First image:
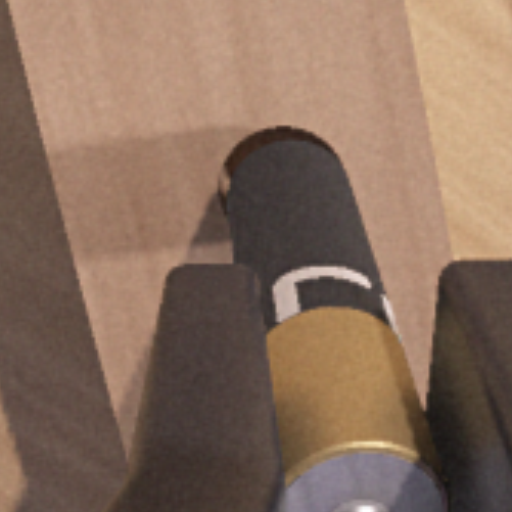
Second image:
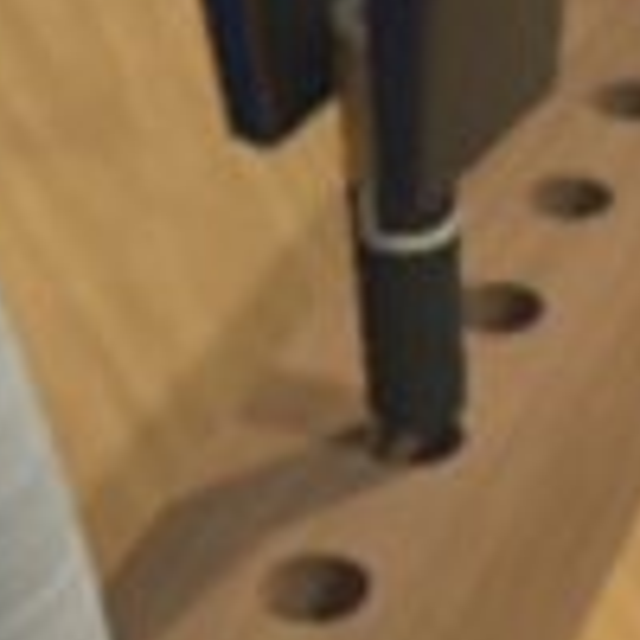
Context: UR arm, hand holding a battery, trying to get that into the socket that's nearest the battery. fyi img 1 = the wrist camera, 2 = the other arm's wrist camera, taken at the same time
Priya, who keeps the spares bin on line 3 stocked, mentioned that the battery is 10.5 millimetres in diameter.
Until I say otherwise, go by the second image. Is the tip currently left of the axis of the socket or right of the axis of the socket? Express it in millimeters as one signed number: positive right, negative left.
1
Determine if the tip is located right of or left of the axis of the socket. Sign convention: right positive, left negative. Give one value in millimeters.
1
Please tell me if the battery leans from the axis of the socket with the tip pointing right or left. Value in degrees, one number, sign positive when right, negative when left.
0
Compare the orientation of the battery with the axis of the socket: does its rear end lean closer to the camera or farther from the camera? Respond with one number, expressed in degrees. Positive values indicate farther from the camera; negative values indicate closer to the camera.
-8
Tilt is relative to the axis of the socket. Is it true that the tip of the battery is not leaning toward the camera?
Yes
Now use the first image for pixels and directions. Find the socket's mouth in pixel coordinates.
(282, 188)
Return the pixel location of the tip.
(288, 196)
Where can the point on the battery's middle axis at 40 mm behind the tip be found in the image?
(349, 480)
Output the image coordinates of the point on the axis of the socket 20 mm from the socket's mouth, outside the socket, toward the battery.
(284, 271)
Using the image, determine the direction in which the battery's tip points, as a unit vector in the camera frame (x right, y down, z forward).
[0.00, -0.27, 0.96]
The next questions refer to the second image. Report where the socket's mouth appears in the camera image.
(412, 437)
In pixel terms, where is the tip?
(417, 401)
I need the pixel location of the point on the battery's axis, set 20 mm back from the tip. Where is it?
(405, 241)
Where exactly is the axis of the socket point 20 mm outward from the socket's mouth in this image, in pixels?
(399, 265)
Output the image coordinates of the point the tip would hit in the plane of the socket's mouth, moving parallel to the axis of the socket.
(419, 435)
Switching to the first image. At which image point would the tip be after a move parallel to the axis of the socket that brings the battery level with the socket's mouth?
(288, 181)
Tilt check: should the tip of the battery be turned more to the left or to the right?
right
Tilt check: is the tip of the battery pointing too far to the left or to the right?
left
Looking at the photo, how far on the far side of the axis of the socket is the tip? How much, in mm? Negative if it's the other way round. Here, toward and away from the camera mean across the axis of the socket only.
-1
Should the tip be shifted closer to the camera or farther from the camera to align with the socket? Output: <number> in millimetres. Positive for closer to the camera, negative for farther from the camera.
-1
